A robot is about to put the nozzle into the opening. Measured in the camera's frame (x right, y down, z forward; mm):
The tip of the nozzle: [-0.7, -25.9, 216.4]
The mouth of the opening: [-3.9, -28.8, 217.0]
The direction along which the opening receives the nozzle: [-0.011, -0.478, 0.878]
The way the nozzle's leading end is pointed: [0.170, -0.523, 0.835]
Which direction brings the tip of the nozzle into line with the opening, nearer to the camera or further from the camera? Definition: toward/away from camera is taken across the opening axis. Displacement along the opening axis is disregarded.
Nearer
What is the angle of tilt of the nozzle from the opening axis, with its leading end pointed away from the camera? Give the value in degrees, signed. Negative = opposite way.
-4
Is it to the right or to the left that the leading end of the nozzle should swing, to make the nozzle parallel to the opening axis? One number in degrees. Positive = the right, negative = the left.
-10
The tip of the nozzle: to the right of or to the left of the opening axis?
Right
